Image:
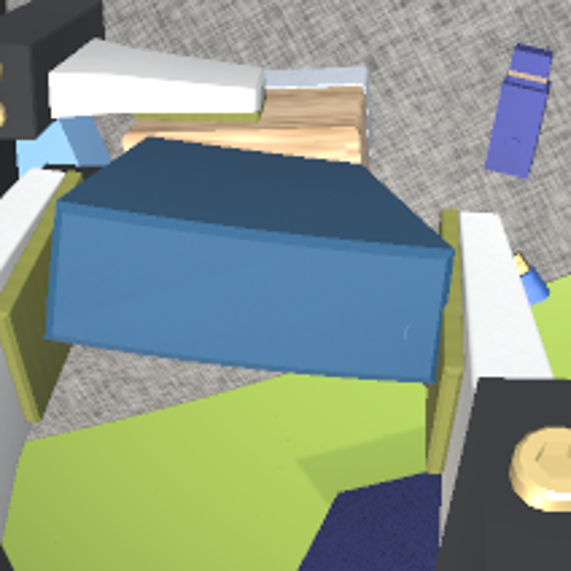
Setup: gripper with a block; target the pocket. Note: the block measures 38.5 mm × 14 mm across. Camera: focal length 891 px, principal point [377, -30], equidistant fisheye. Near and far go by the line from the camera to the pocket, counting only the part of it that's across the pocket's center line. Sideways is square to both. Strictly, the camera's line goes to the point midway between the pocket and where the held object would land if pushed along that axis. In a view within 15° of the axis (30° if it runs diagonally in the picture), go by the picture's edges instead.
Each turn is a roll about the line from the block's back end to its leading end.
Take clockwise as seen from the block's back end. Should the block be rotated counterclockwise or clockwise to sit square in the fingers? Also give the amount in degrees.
3 deg counterclockwise
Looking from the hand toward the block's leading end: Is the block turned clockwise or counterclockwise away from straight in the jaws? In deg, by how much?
3 deg clockwise
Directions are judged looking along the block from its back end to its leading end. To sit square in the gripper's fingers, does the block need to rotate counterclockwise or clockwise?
counterclockwise
